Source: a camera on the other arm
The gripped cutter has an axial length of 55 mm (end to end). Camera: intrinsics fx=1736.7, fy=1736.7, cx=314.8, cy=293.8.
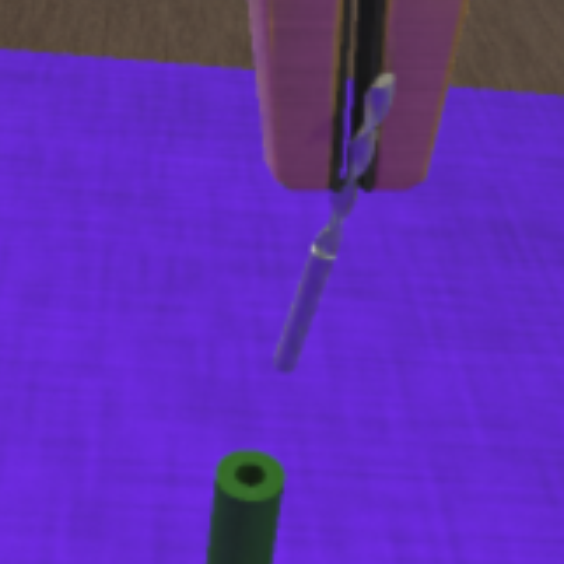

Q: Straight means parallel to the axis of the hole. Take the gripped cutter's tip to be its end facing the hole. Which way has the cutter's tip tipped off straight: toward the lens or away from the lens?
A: Away from the lens, by 6°.

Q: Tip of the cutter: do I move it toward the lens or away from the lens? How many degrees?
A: Toward the lens, 6°

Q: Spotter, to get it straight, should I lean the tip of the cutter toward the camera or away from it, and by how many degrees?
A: Toward the camera, 6°

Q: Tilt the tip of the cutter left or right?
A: Right

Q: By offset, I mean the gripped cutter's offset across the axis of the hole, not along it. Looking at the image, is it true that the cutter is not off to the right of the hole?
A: No

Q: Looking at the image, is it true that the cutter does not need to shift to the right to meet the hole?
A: Yes

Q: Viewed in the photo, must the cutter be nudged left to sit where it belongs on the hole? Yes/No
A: Yes
